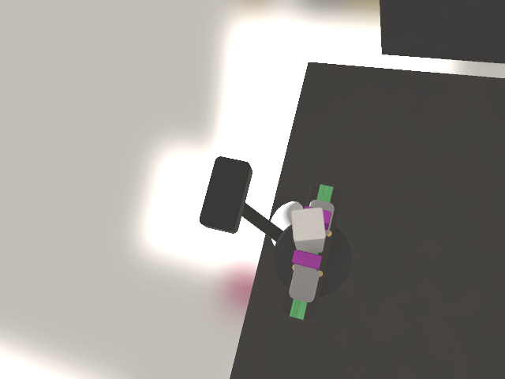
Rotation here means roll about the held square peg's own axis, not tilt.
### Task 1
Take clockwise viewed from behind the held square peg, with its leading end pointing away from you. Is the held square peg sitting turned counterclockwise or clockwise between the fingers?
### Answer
Clockwise
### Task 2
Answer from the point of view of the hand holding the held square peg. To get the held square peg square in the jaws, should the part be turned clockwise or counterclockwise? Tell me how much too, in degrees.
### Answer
Counterclockwise, 19 deg
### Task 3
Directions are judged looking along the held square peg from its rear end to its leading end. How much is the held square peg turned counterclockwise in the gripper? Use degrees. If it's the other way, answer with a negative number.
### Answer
-19
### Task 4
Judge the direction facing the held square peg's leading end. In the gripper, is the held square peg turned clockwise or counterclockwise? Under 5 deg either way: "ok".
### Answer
Counterclockwise
